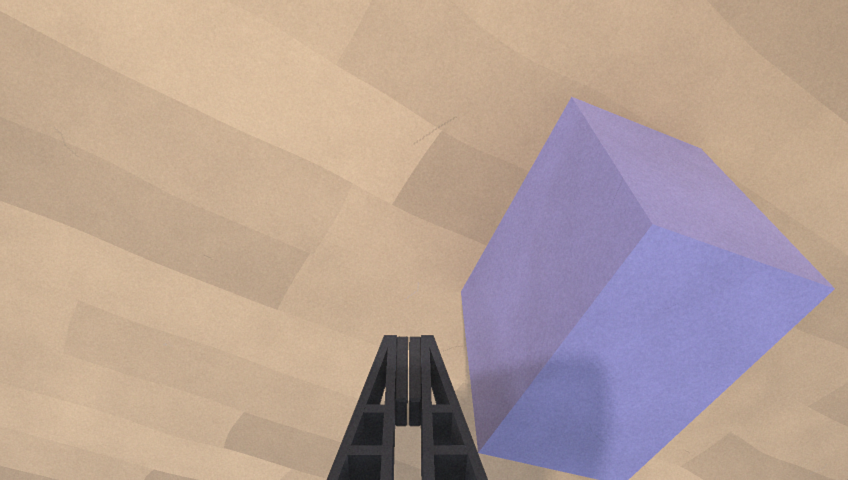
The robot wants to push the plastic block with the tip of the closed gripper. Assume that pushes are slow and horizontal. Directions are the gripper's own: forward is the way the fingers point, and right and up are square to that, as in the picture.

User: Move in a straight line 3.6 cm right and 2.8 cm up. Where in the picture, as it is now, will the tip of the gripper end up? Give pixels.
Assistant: [597, 247]

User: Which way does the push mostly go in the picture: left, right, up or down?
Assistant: right

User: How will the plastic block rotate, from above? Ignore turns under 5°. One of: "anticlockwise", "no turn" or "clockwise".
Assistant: clockwise

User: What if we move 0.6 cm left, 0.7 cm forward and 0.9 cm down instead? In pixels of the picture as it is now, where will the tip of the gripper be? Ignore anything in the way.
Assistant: [382, 353]

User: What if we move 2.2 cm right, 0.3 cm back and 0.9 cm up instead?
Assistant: [516, 332]

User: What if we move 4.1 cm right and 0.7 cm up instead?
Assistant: [604, 326]
